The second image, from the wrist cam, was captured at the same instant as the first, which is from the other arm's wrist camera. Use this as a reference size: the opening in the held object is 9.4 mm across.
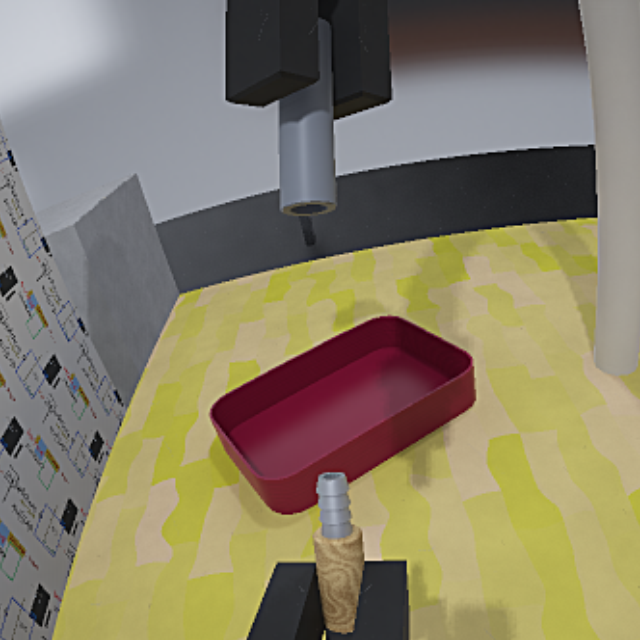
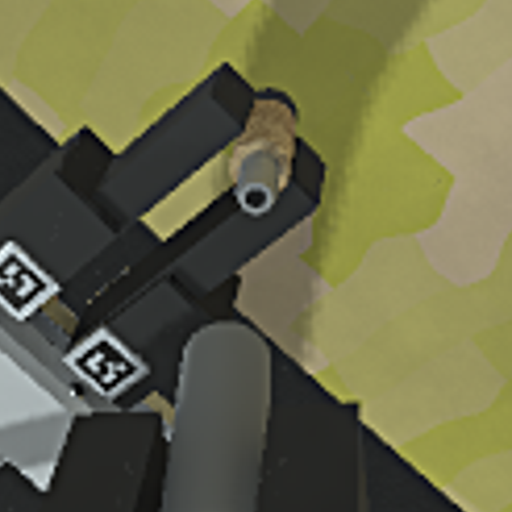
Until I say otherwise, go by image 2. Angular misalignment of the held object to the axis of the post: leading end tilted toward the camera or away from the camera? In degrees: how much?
away, 4.7°
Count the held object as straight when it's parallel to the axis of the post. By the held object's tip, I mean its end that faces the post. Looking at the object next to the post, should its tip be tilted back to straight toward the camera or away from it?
Its tip should be tilted back toward the camera.
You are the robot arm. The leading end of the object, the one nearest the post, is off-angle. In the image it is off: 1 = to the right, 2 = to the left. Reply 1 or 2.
2
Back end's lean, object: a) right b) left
a
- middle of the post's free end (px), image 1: (331, 476)
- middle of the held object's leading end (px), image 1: (308, 209)
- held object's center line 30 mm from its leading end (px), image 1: (305, 102)
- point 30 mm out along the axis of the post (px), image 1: (322, 362)
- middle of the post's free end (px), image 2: (255, 198)
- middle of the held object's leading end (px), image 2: (226, 361)
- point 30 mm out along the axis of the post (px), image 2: (245, 262)
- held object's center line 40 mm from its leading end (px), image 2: (217, 502)
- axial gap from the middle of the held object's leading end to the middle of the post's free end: 68.7 mm
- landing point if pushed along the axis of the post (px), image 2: (254, 190)
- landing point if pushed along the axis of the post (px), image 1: (326, 474)
